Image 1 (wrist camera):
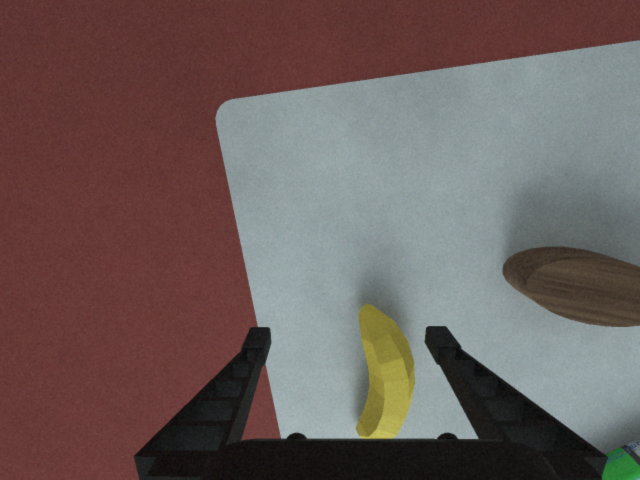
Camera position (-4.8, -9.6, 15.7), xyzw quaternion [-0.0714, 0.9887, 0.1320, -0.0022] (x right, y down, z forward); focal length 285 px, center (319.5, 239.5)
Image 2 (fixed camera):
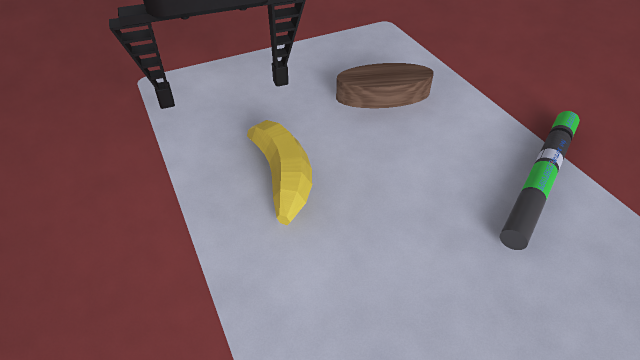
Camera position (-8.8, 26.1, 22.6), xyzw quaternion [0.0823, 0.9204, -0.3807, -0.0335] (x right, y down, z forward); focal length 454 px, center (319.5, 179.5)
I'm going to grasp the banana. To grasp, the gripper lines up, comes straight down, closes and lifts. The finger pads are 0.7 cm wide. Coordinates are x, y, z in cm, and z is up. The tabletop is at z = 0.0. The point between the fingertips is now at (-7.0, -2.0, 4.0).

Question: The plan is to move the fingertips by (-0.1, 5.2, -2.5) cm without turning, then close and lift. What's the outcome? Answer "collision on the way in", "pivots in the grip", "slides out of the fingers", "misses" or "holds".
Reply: collision on the way in

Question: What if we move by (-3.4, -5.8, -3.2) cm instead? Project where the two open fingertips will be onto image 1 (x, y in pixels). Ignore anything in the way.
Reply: (357, 214) and (494, 212)

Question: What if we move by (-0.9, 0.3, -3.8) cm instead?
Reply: (296, 305) and (416, 304)

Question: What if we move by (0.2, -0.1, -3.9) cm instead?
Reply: (279, 296) and (399, 295)

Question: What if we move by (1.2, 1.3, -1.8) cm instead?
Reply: (252, 334) and (385, 333)

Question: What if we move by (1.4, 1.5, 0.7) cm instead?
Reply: (236, 368) and (392, 367)

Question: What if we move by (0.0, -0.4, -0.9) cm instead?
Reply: (275, 319) and (420, 318)

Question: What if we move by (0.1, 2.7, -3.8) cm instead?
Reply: (276, 336) and (391, 335)
